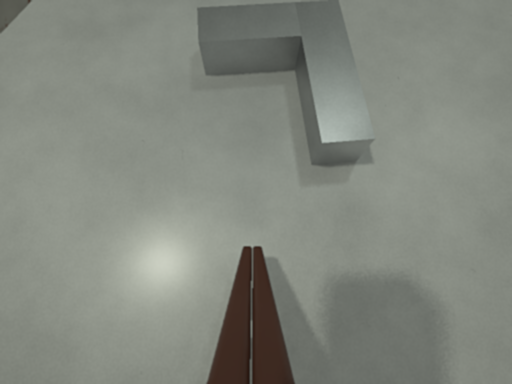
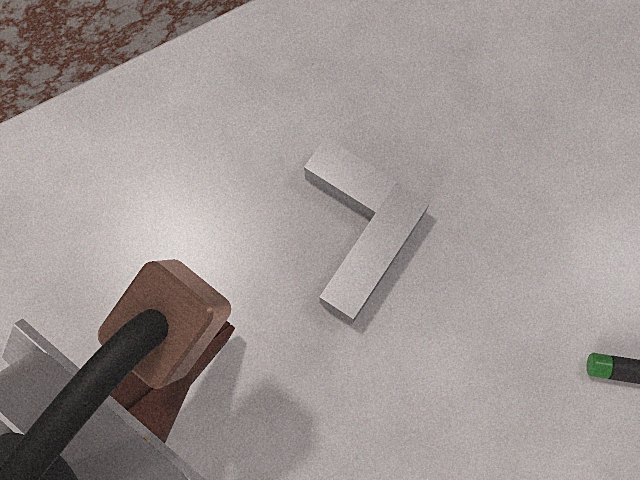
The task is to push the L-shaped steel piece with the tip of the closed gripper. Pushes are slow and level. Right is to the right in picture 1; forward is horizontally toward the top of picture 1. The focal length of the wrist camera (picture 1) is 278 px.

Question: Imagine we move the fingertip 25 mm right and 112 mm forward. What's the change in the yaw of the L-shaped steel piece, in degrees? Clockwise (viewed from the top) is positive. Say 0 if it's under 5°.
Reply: 0
